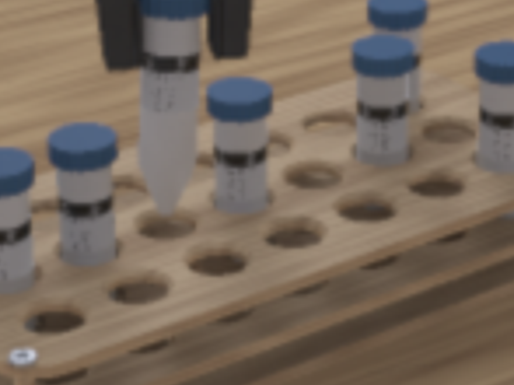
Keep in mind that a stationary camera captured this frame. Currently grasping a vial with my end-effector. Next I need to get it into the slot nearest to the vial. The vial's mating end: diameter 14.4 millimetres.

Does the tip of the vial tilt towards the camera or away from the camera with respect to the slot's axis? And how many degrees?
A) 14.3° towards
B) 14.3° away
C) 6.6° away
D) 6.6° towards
D
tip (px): [165, 213]
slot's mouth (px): [137, 286]
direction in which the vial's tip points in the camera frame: [-0.04, 0.96, 0.29]
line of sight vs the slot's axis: 60.6°
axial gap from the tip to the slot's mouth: 19.7 mm
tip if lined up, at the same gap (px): [134, 216]
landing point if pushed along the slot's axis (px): [168, 282]
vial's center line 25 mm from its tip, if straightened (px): [162, 121]
